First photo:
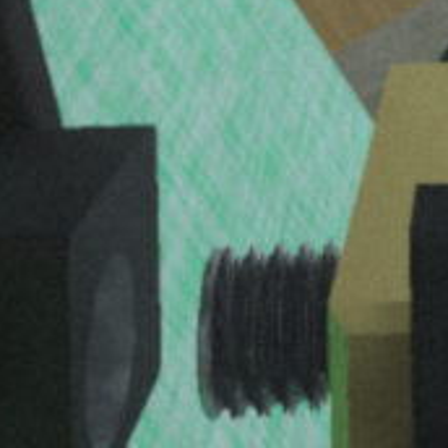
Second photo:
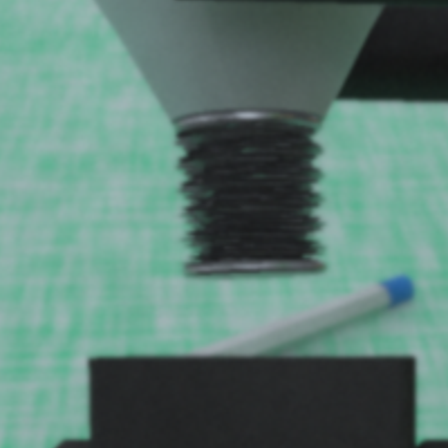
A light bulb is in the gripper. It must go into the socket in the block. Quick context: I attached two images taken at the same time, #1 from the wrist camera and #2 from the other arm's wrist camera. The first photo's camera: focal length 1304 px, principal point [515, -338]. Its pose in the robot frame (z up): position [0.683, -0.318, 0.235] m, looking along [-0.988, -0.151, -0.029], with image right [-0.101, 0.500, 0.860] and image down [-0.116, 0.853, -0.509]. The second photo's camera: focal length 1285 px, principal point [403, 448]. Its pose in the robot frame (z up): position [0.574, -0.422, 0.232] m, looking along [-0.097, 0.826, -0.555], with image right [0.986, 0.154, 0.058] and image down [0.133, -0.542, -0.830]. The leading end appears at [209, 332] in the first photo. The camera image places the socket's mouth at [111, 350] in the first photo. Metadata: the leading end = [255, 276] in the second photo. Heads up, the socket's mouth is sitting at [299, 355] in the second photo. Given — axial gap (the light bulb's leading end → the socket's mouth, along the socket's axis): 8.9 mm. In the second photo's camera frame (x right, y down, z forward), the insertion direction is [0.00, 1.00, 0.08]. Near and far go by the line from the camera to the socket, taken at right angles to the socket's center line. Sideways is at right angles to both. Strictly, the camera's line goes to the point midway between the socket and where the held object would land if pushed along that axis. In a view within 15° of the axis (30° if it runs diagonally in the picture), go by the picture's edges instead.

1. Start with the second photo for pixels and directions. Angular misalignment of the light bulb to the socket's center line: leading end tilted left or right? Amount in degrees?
right, 2 degrees
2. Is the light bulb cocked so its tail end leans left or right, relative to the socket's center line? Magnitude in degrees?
left, 2 degrees
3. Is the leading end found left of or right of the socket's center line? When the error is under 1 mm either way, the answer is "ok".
left
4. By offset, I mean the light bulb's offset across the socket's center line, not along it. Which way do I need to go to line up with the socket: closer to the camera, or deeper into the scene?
Closer to the camera.
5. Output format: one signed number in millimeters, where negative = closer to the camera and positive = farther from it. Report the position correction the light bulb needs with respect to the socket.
-1.5
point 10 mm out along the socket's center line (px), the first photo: [210, 346]
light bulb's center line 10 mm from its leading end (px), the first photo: [305, 325]
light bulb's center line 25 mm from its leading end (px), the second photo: [244, 47]
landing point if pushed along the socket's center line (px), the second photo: [256, 355]
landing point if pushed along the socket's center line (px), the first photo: [125, 335]
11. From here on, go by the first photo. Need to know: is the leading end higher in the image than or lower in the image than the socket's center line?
higher
